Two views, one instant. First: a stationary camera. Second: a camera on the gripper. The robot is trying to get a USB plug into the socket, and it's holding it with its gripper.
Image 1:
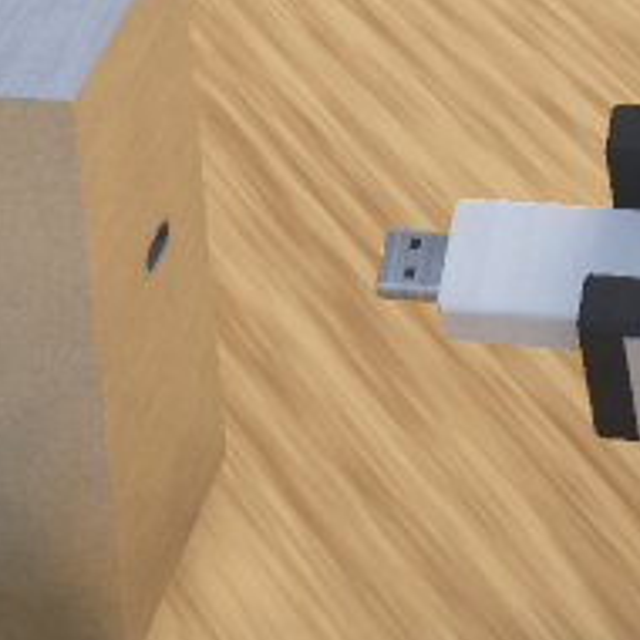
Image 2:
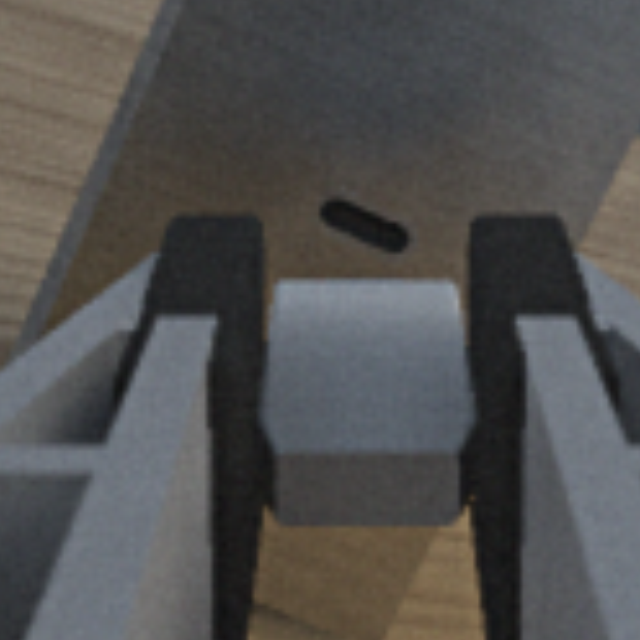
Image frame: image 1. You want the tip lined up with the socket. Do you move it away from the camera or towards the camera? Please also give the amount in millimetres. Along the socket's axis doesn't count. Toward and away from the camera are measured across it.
0.0 mm

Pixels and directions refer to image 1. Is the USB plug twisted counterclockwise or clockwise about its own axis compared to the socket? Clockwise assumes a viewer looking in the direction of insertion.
Counterclockwise

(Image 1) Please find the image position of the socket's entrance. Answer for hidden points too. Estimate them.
(157, 246)

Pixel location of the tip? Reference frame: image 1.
(382, 263)

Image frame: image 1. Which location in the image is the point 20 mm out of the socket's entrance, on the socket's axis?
(344, 260)

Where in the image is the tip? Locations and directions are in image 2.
(365, 293)

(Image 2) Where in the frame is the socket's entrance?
(364, 225)

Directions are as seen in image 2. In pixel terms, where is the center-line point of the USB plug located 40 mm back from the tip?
(366, 455)

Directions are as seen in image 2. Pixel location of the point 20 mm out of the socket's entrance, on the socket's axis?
(365, 281)

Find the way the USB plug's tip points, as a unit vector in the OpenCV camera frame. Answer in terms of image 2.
[0.00, -0.29, 0.96]

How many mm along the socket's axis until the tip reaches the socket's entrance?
24.0 mm

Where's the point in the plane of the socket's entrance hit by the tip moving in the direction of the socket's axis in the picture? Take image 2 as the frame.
(364, 225)

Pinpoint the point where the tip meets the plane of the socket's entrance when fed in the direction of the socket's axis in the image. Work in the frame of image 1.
(157, 246)
